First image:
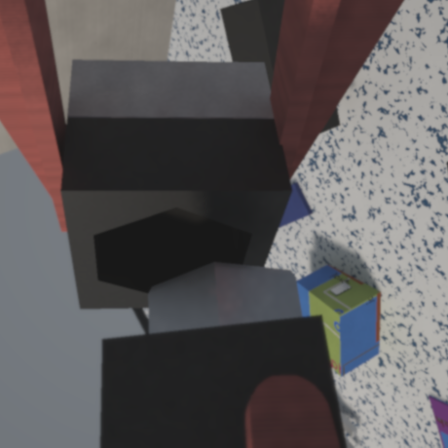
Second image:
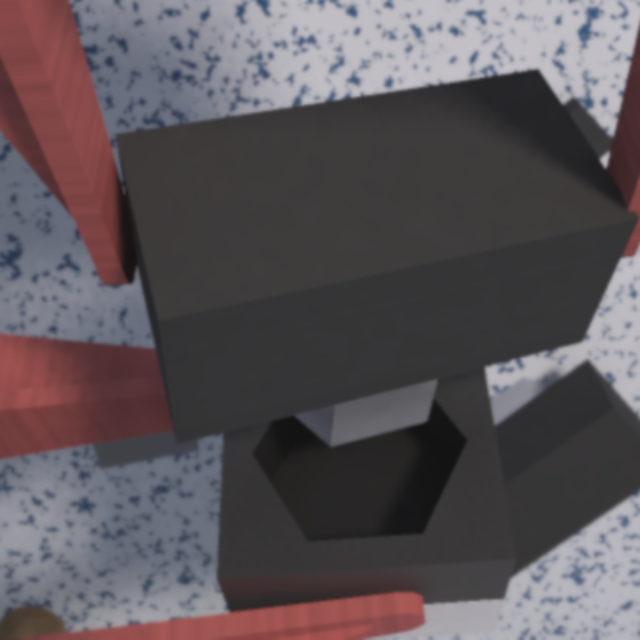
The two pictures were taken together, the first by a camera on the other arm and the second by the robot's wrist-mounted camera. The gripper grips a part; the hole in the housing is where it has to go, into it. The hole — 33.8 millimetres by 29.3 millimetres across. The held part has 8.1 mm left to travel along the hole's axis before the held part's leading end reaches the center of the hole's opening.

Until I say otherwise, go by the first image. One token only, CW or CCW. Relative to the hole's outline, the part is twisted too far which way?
CCW

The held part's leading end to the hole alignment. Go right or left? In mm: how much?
9.7 mm left

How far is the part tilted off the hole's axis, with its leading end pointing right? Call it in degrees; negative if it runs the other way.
1

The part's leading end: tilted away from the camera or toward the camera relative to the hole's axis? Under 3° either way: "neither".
Toward
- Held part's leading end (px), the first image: (225, 293)
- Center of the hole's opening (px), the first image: (171, 258)
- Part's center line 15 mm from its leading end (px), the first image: (232, 374)
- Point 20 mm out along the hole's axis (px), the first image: (176, 356)
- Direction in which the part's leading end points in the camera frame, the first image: [-0.05, -0.86, 0.52]
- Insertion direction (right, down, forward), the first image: [-0.05, -0.80, 0.60]
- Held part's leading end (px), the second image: (351, 366)
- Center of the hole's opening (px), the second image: (360, 446)
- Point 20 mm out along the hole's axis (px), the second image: (357, 379)
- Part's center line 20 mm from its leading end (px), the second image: (361, 288)
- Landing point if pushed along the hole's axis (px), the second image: (352, 392)
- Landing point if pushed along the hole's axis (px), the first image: (220, 256)

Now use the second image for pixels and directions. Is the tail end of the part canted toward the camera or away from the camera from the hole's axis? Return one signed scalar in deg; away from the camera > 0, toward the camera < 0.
0

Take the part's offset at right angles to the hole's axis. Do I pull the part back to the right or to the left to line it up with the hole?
right

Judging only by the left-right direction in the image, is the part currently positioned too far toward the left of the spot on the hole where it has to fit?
Yes

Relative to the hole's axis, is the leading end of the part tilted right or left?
Left

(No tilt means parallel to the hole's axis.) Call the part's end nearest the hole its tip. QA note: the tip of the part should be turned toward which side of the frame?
Right

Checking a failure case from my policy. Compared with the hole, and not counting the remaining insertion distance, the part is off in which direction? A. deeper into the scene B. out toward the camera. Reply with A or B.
A

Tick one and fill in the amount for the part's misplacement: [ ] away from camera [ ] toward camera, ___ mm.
Away from camera, 9.7 mm
